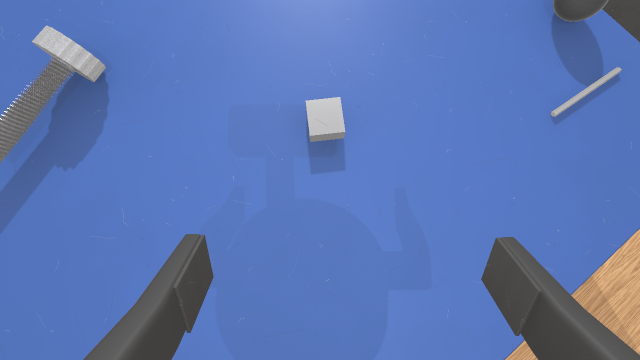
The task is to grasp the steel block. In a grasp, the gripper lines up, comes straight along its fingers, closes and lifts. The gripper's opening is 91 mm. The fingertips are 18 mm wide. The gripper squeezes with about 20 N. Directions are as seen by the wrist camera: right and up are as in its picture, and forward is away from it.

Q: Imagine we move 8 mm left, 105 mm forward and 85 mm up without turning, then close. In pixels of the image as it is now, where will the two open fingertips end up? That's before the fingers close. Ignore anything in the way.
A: (254, 90) and (390, 91)

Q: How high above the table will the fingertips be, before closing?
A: 23 mm

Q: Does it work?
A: No

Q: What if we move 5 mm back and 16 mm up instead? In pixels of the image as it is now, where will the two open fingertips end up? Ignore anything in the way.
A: (204, 207) and (497, 210)

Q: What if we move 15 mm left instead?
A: (164, 256) and (442, 259)

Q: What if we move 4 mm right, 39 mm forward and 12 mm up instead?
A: (249, 208) and (449, 210)

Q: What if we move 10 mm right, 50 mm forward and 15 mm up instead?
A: (267, 200) and (452, 202)

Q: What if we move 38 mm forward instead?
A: (240, 235) and (441, 237)

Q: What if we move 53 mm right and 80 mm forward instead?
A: (349, 222) and (503, 223)
